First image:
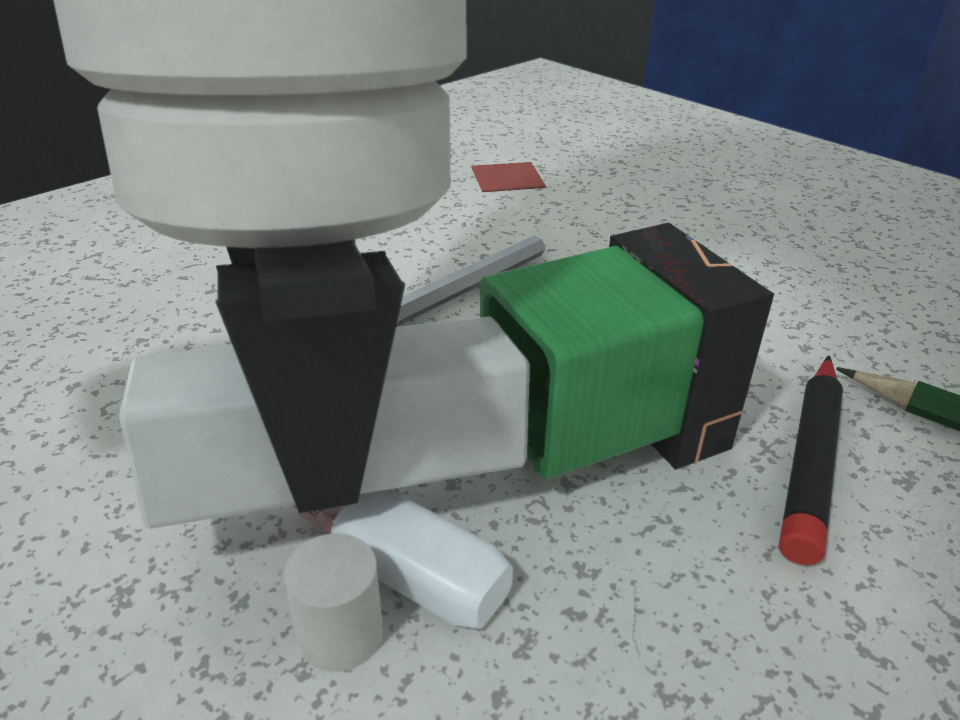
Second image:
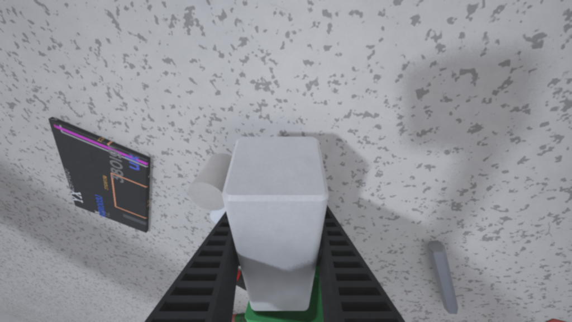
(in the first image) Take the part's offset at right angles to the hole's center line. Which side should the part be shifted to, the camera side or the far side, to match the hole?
The far side, 3 mm.
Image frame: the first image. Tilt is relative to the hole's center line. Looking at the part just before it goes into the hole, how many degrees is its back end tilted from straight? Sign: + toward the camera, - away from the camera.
-5°
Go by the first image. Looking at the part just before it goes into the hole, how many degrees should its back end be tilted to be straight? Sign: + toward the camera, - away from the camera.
+5°
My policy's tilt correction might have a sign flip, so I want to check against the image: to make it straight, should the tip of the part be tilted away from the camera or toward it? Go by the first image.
The tip should be tilted away from the camera.
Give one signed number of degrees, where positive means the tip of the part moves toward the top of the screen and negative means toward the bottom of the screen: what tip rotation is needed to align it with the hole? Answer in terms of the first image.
8
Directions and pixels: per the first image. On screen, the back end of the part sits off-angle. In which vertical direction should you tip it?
Down
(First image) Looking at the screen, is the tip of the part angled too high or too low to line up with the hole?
Too low
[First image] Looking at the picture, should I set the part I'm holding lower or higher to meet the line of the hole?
higher
